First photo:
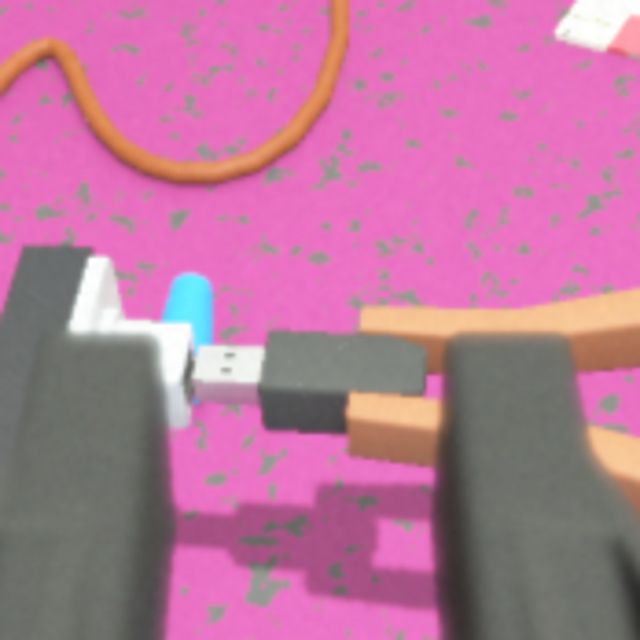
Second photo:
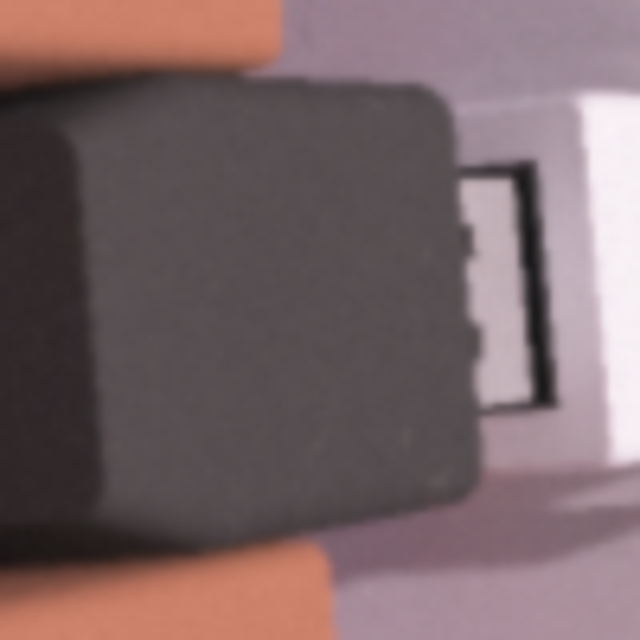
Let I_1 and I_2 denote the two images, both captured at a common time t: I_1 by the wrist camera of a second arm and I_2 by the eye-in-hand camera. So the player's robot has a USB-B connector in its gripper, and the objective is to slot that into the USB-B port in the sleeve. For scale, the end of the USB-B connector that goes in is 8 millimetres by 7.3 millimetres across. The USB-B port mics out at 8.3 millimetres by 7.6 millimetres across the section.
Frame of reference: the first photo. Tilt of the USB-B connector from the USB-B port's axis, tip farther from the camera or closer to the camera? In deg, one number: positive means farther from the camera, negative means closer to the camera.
0
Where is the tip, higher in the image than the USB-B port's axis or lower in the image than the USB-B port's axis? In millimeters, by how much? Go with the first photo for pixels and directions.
Higher, 0.2 mm
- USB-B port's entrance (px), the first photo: (189, 377)
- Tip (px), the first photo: (197, 376)
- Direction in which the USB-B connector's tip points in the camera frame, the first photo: [-0.99, -0.07, 0.12]
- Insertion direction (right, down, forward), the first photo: [-0.99, -0.06, 0.12]
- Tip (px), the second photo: (429, 296)
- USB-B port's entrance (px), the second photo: (440, 293)
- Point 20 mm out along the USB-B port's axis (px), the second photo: (228, 312)
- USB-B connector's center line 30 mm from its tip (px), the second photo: (80, 322)
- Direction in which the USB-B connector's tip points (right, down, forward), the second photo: [0.40, -0.02, 0.91]
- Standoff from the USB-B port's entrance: 1.5 mm
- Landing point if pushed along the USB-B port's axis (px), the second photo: (444, 295)
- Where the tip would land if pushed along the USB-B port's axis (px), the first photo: (189, 376)
